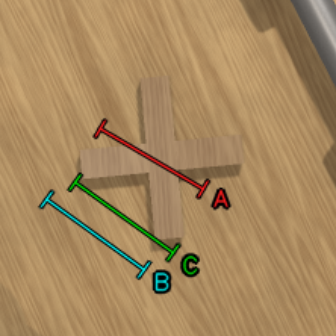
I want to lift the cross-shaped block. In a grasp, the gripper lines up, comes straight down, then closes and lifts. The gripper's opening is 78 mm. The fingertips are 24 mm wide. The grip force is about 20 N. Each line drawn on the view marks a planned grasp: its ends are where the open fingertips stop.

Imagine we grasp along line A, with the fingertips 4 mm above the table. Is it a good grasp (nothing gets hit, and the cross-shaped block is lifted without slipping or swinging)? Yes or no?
Yes
